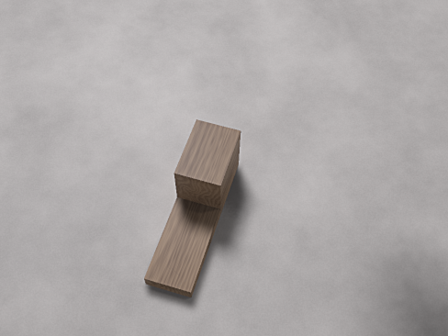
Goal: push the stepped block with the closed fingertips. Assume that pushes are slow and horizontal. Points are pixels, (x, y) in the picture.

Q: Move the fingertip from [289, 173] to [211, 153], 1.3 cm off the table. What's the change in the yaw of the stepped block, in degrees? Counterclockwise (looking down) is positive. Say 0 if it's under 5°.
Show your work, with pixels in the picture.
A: In the picture, it goes mostly left.
The center of mass is at [202, 187].
The push's line passes above the center of mass.
Pushing left, above the center of mass, turns it counterclockwise.
Answer: 47
